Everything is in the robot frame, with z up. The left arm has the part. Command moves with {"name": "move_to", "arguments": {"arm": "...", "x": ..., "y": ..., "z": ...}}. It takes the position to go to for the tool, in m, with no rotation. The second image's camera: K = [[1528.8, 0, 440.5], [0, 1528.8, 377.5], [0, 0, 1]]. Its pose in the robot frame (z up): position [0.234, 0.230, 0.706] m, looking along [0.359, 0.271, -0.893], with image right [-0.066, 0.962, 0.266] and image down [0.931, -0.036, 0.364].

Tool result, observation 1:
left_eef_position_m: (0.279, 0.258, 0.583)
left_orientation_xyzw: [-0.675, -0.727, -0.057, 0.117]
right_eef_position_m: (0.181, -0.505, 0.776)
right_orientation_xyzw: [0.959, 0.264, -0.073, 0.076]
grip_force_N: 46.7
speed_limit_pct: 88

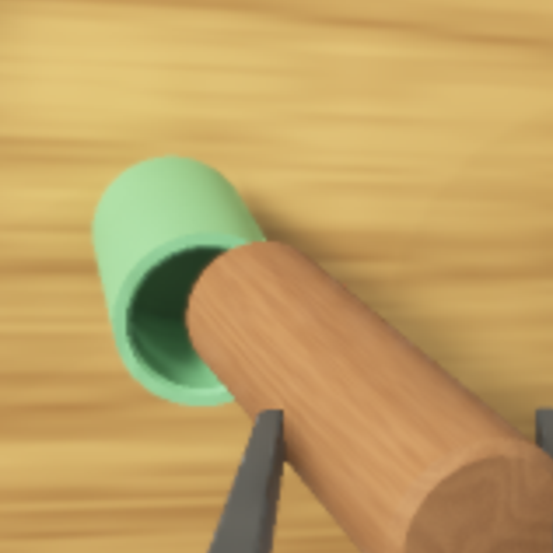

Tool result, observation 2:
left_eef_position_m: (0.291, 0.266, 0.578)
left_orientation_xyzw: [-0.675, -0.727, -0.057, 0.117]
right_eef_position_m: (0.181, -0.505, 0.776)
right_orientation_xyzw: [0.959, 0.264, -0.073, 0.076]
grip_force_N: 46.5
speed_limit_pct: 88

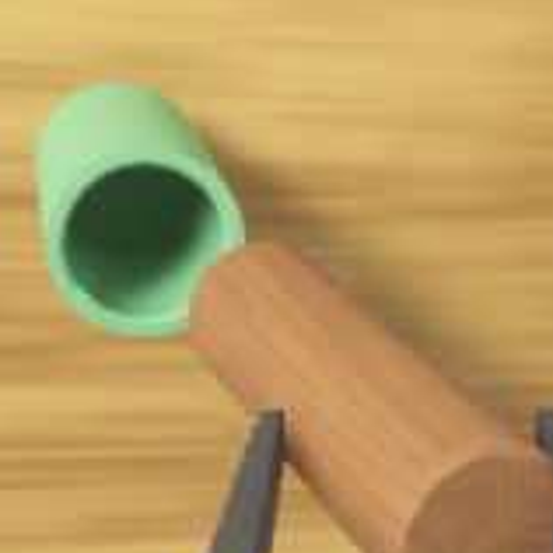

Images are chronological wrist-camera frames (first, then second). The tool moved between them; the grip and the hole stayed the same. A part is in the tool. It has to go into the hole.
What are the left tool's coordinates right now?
(0.291, 0.266, 0.578)
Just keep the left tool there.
{"name": "move_to", "arguments": {"arm": "left", "x": 0.291, "y": 0.266, "z": 0.578}}
